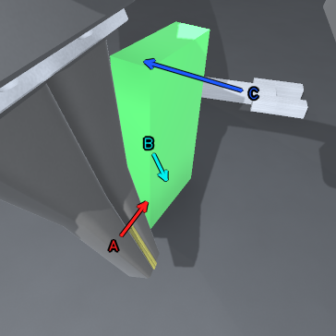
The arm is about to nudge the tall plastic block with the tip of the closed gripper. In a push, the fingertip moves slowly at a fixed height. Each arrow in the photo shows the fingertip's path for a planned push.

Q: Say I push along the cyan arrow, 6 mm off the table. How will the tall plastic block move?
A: It slides, and turns clockwise by about 20° (seen from above).
